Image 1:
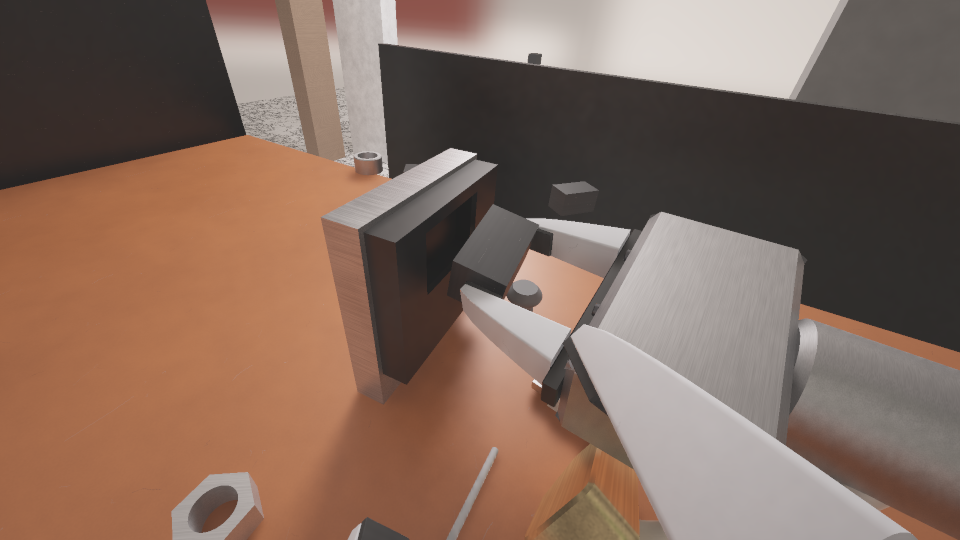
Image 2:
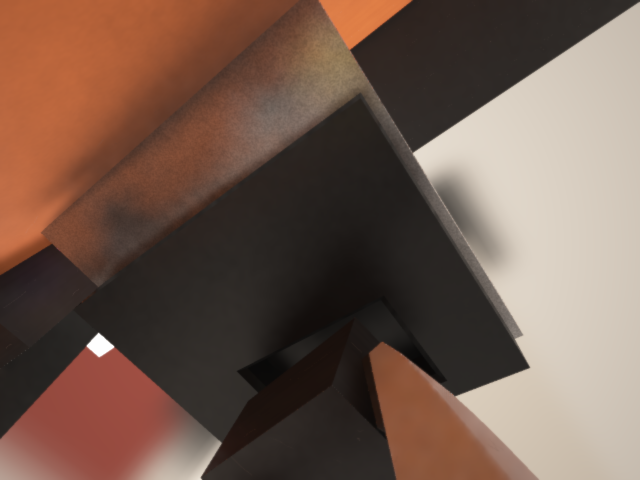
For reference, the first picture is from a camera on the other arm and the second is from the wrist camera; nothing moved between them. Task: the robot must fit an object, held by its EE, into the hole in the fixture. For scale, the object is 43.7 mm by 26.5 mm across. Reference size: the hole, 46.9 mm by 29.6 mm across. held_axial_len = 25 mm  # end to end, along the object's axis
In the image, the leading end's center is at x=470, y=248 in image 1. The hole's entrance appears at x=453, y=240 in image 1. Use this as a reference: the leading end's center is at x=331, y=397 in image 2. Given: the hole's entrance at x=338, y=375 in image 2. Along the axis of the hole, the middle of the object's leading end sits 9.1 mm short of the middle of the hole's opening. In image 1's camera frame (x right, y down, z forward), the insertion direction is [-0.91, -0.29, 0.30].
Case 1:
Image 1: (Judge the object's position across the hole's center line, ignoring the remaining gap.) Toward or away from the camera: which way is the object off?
Away from the camera

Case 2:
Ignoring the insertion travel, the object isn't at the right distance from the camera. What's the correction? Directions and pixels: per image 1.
Bring it closer to the camera.

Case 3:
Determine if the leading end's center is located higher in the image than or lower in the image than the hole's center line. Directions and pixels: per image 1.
lower

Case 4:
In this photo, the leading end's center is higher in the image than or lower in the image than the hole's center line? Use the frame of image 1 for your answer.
lower

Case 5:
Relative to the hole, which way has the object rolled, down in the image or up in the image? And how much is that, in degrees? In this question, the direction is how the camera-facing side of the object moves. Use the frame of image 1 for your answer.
down, 12°

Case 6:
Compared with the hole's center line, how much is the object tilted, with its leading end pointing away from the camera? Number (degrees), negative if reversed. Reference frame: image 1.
-9

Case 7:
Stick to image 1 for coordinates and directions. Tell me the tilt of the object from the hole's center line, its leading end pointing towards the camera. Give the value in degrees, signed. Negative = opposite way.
9

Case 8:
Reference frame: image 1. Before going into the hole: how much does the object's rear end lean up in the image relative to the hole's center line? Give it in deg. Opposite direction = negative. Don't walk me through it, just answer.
-8

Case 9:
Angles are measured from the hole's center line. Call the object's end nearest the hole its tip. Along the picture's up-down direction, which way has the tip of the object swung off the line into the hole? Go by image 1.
Upward
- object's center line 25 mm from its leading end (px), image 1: x=516, y=270
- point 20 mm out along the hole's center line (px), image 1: x=490, y=252
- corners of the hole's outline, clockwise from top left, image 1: x=428, y=235, x=475, y=196, x=472, y=244, x=429, y=290
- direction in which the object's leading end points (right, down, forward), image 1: [-0.89, -0.42, 0.14]
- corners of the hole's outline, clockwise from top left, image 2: x=245, y=372, x=381, y=304, x=437, y=378, x=304, y=432
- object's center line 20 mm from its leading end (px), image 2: x=311, y=459
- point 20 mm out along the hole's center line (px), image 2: x=334, y=437
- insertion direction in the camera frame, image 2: [0.10, -0.44, 0.89]
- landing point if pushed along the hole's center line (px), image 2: x=334, y=371
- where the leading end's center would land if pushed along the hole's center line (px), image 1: x=453, y=243

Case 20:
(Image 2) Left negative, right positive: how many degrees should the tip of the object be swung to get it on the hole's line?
-9°

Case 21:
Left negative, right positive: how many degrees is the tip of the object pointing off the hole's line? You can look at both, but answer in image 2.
9°

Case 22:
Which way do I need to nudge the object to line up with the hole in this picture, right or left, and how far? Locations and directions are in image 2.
Right, 1.4 mm
